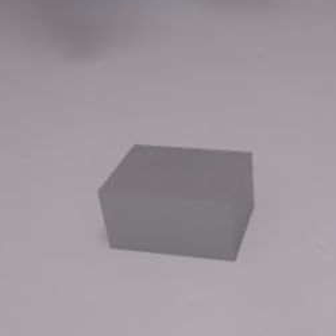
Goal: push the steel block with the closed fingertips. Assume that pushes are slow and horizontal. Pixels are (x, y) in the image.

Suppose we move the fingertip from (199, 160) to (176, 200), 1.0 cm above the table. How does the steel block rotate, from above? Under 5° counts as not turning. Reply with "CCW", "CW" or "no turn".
CCW
